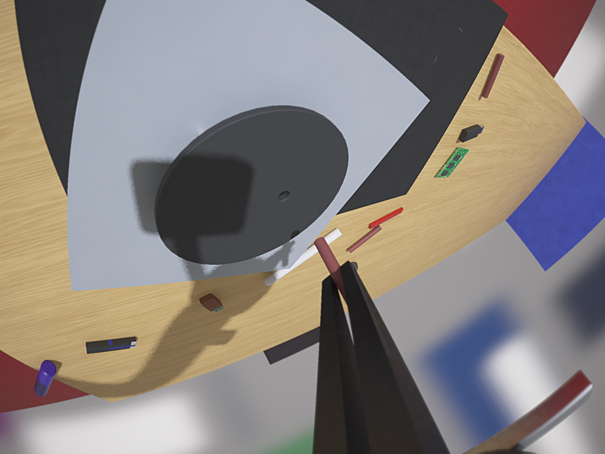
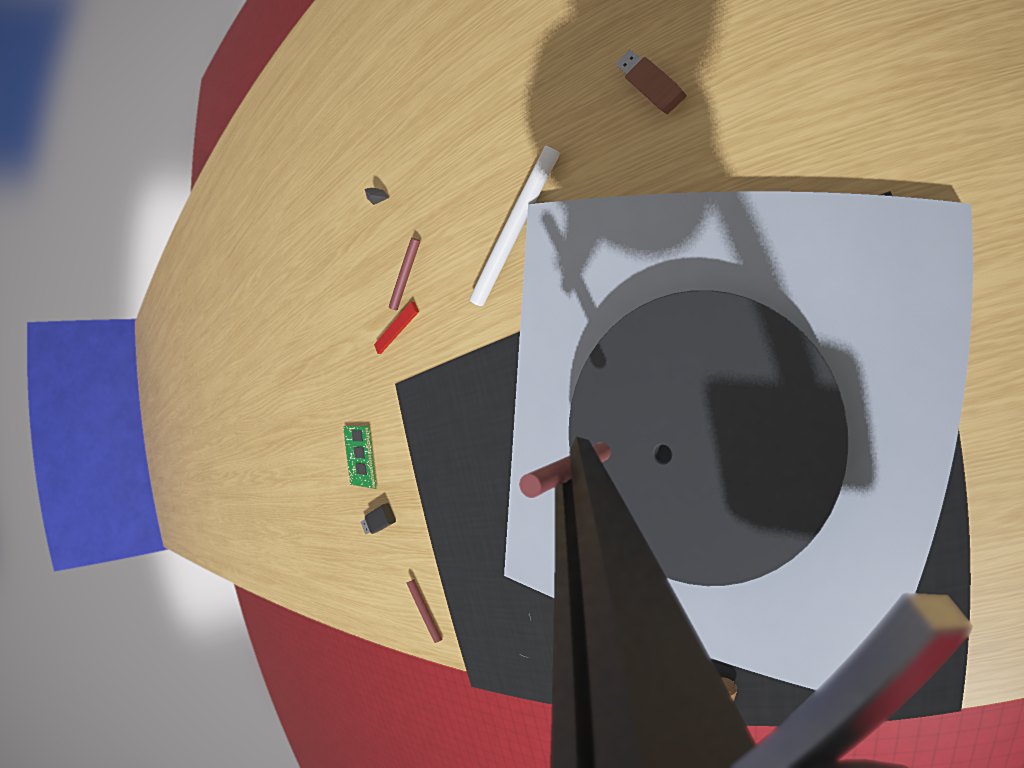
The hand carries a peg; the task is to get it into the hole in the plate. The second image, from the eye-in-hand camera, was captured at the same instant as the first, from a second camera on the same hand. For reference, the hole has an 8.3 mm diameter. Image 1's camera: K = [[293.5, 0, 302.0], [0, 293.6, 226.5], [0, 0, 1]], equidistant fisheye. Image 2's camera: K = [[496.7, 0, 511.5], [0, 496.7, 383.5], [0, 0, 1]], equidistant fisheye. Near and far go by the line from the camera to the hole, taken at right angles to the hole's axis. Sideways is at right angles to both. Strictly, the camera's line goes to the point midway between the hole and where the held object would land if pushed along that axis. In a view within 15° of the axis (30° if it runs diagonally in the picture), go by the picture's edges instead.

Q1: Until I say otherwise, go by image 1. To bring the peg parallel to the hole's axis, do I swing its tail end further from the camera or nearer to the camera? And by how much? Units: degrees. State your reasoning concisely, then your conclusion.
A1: If it were straight, the peg would be seen about 66° from end-on
It's seen about 61° from end-on
Its tail end leans 66 - 61 = 5° nearer to the camera, so its leading end points further from the camera
Answer: further, 5°
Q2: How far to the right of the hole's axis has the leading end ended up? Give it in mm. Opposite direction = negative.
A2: 3.3
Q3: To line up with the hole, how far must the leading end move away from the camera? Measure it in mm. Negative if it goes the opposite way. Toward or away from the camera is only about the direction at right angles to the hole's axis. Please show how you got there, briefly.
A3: Image 1: leading end at (319, 240), hole at (283, 196)
Image 2: leading end at (601, 451), hole at (662, 454)
Let g be the gap along the axis, d the offset away from image 1's camera, and s the offset to the right in image 1
s ≈ 3.3 mm
In image 1 it looks 34.5 mm out along the axis: 0.82 g + 0.57 d - 0.01 s = 34.5
In image 2 it looks -11.1 mm across the axis (down is positive): -0.95 d + 0.32 s = -11.1
Solving: g = 33.2 mm, d = 12.8 mm
Answer: -12.8
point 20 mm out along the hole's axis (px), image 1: (298, 219)
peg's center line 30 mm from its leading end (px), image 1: (341, 281)
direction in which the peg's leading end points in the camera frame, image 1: [-0.39, -0.75, 0.54]
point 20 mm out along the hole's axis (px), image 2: (643, 463)
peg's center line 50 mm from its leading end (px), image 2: (536, 482)
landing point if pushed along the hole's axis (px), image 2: (638, 438)
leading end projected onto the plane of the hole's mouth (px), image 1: (294, 202)
